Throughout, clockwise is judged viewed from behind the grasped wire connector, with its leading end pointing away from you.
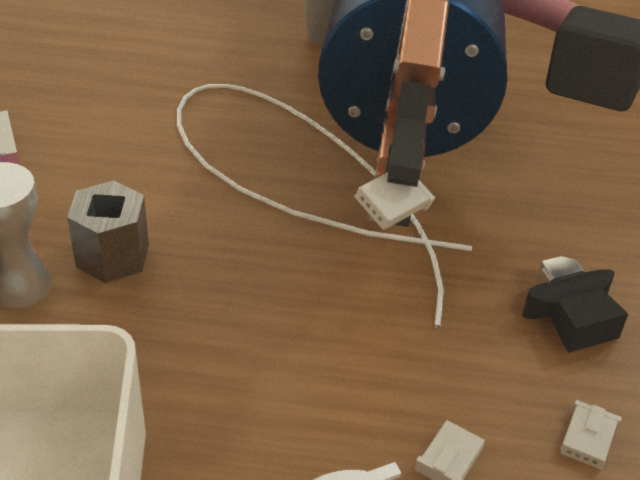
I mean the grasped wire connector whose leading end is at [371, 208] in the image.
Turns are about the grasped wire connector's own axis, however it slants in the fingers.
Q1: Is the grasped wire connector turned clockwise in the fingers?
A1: no

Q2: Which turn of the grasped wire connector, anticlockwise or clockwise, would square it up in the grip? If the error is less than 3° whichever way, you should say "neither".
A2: clockwise

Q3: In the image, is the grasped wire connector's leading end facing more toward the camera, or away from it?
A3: toward
